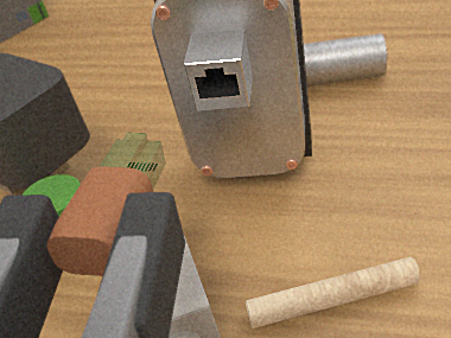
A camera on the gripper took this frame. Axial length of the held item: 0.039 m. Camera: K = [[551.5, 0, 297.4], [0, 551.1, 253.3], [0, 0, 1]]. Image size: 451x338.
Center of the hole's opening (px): (217, 86)
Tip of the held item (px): (141, 151)
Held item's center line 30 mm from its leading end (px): (99, 228)
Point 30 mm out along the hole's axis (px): (206, 151)
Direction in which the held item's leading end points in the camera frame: [0.10, -0.69, 0.72]
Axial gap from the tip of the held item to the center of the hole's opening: 2.86 cm
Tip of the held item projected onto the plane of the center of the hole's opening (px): (159, 89)
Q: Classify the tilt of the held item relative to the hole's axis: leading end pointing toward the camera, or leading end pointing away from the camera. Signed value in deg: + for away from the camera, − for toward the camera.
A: +2
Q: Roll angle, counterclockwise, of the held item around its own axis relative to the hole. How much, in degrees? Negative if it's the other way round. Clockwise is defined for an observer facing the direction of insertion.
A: -4
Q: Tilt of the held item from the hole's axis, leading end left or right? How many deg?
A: Right, 7°
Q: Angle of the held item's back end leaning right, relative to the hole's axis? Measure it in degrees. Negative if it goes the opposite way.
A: -7
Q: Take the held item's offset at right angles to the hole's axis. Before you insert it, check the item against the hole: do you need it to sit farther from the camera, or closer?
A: Closer
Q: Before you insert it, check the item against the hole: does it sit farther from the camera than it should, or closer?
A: Farther
